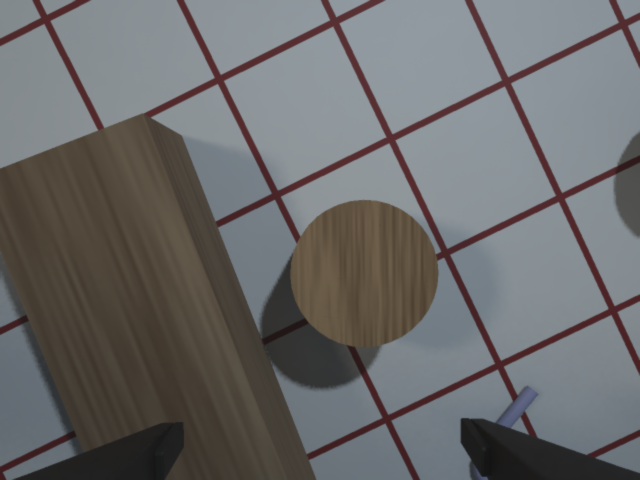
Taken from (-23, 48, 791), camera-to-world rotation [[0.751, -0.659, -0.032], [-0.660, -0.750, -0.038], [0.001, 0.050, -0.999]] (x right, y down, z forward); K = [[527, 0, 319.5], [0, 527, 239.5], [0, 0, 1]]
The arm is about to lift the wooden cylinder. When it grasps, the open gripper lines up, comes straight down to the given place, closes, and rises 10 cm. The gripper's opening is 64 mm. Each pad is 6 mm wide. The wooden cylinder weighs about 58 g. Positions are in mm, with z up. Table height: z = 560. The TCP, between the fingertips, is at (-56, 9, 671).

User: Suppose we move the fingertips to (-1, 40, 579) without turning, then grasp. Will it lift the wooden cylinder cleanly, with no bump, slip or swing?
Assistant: No

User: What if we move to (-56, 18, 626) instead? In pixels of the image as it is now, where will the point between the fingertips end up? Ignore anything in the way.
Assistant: (303, 353)

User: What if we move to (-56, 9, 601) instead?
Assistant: (321, 352)

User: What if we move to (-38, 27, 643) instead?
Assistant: (327, 306)

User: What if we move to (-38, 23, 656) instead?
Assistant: (336, 322)
